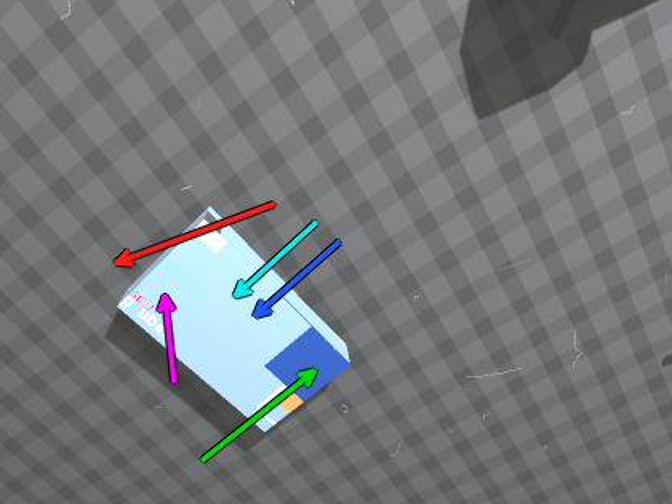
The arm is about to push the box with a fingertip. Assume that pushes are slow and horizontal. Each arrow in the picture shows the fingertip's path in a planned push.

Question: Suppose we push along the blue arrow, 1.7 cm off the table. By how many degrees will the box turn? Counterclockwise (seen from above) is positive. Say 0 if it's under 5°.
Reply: 0
